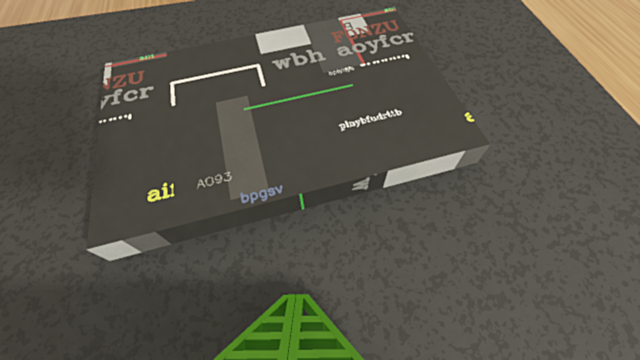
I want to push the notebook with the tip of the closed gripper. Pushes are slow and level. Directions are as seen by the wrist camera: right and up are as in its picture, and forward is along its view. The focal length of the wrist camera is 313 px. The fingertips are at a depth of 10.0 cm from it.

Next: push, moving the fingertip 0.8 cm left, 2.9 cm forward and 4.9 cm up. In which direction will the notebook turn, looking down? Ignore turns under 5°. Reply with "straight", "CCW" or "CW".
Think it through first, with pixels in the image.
The push goes from [296, 299] to [281, 152].
In the image, it goes mostly up.
The center of mass is at [278, 109].
The push's line passes through the center of mass.
Pushing up, through the center of mass, slides it with almost no turn.
Answer: straight
